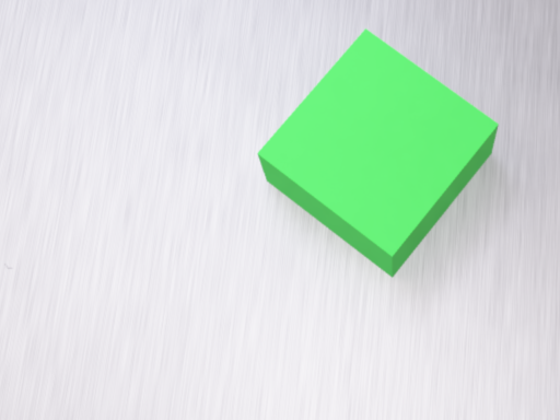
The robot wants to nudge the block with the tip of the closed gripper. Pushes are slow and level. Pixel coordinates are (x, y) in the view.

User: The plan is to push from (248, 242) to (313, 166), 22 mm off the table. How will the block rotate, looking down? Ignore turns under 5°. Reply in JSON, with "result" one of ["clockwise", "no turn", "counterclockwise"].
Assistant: {"result": "clockwise"}
